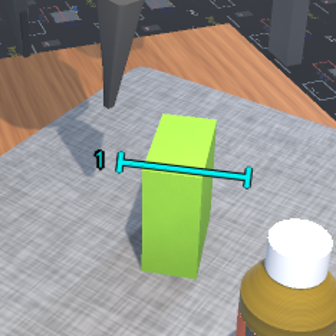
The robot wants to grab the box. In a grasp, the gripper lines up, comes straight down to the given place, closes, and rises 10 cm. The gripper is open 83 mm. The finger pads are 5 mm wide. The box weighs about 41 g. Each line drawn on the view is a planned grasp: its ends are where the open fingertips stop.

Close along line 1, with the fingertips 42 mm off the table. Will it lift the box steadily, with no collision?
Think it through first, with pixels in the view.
Open fingertips: [120, 162] and [247, 177]
Way in: clear.
The fingers overlap it by 34 mm from their tips.
Width at the pads: 33 mm
Once gripped, the pads press on it head-on.
Weight: about 41 g
Center of mass: [179, 195], 22 mm horizontally from the middle of where it's gripped
The pads can hold that.
Answer: Yes
